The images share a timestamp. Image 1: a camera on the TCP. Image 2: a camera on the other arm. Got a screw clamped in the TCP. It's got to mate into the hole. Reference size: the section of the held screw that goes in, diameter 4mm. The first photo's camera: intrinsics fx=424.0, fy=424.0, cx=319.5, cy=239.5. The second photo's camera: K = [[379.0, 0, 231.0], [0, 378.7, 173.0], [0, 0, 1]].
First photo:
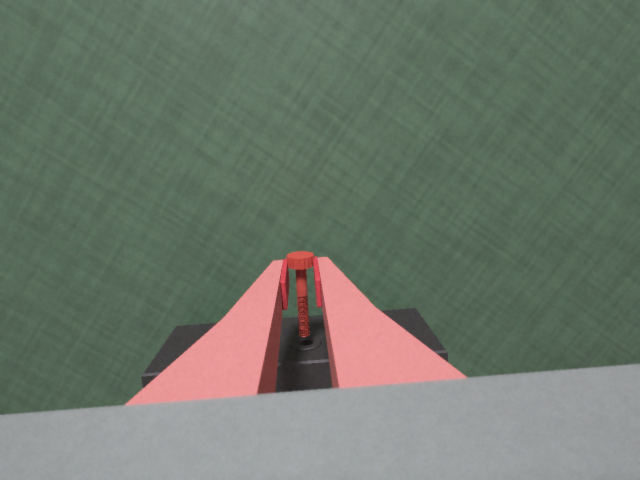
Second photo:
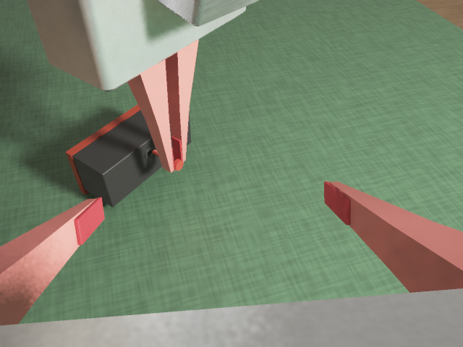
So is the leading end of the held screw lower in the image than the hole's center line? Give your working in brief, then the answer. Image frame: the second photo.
Tip at x=153, y=151, hole at x=150, y=153
Gap along the axis ≈ 5.2 mm
Pushed straight in, it lands at x=149, y=149
Its miss has a component of 3.4 px up in the image
Scale that way ≈ 1.12 px/mm
Offset = 3.4 / 1.12 = 3.0 mm
So: no
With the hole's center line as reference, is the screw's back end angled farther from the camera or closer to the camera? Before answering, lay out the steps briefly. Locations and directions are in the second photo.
If it were straight, the screw would be seen about 56° from end-on
It's seen about 53° from end-on
Its back end leans 56 - 53 = 3° closer to the camera, so its tip points farther from the camera
So: closer
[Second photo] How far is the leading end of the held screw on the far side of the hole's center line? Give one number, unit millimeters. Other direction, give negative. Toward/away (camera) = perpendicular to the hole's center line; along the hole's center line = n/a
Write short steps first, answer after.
The second photo: tip at x=153, y=151, hole at x=150, y=153
The first photo: tip at x=304, y=334, hole at x=305, y=341
Let g be the gap along the axis, d the offset away from the second photo's camera, and s the offset downward in the second photo
s ≈ -3.0 mm
In the second photo it looks 2.1 mm out along the axis: 0.82 g + 0.57 d = 2.1
In the first photo it looks -0.4 mm across the axis (right is positive): -0.56 d + 0.83 s = -0.4
Solving: g = 5.2 mm, d = -3.7 mm
So: -3.7
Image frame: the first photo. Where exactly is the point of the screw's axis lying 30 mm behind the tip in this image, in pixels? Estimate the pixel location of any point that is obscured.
x=300, y=256
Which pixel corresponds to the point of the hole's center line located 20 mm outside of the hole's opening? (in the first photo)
x=302, y=292
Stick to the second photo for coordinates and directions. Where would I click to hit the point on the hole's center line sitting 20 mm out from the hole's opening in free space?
x=166, y=162
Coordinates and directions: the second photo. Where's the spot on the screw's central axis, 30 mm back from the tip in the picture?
x=179, y=165
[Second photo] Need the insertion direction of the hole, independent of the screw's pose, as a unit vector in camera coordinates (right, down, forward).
[-0.82, -0.43, 0.39]
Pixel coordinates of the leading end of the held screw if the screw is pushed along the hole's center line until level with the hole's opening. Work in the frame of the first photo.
x=305, y=347
